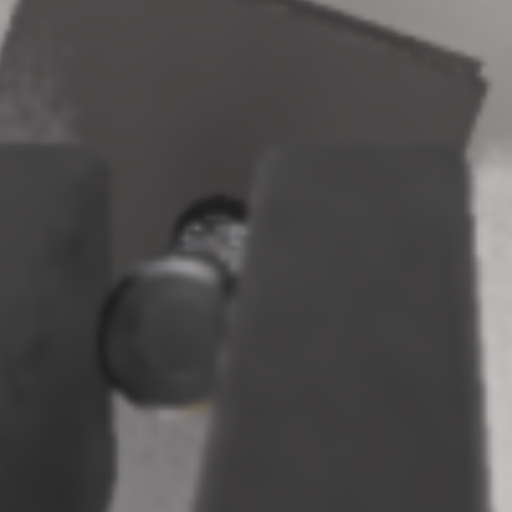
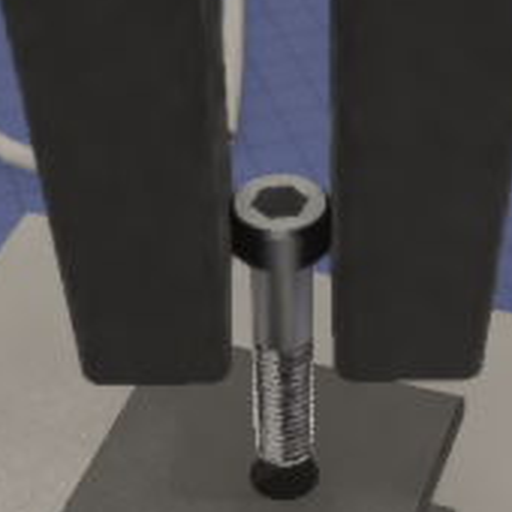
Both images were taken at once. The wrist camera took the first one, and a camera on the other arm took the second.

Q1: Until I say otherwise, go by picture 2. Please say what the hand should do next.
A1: It's lined up and straight, so guide it straight in.

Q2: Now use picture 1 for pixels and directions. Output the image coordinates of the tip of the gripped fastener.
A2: (216, 257)

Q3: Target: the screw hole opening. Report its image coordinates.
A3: (219, 245)

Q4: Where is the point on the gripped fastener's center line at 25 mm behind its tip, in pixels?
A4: (174, 337)

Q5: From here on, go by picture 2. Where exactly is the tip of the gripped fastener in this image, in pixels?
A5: (284, 447)

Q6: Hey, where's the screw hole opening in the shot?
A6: (284, 474)

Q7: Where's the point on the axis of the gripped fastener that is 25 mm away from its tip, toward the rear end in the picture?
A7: (280, 209)

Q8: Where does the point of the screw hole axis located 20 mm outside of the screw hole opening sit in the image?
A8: (279, 298)

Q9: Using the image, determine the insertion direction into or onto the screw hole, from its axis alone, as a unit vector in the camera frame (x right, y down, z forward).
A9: [0.02, 0.69, 0.73]

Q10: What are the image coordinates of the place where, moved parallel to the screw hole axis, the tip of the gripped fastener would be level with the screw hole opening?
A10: (285, 476)

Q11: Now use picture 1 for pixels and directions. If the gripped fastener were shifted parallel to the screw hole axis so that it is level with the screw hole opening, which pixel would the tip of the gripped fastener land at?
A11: (221, 247)
